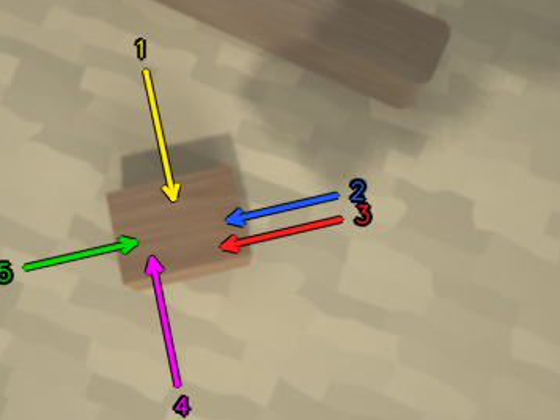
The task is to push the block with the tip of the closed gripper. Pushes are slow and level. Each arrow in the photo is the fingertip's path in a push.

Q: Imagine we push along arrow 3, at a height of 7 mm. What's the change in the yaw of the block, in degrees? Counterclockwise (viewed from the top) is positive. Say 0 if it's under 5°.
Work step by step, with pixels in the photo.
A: The push goes from (340, 219) to (223, 246).
In the photo, it goes mostly left.
The center of mass is at (182, 231).
The push's line passes below the center of mass.
Pushing left, below the center of mass, turns it clockwise.
Answer: -19
